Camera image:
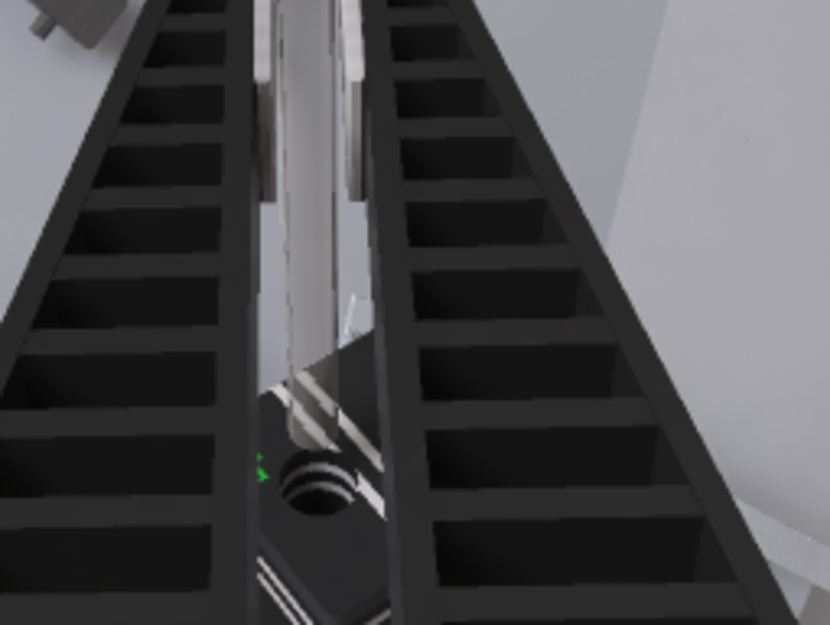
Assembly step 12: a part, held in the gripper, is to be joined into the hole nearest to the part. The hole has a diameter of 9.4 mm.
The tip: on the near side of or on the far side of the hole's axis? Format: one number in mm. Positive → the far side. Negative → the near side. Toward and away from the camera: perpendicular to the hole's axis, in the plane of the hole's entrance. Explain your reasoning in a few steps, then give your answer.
Tip at (314, 429), hole at (318, 481)
Gap along the axis ≈ 7.6 mm
Pushed straight in, it lands at (315, 470)
Its miss has a component of 10.9 px to the far side
Scale that way ≈ 7.33 px/mm
Offset = 10.9 / 7.33 = 1.5 mm
Answer: 1.5
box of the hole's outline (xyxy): [278, 447, 358, 516]
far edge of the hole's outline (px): (317, 447)
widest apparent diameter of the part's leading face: 50 px
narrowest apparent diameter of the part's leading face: 42 px
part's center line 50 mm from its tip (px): (308, 107)
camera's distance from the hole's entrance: 22.4 cm
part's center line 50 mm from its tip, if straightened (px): (305, 109)
